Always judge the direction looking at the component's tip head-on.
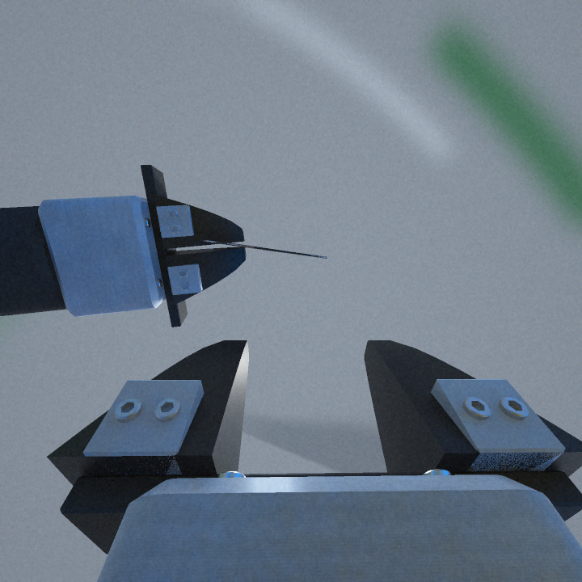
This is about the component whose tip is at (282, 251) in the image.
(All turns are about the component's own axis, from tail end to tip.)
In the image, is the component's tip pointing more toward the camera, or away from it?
Toward
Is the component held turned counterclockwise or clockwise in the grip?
Clockwise
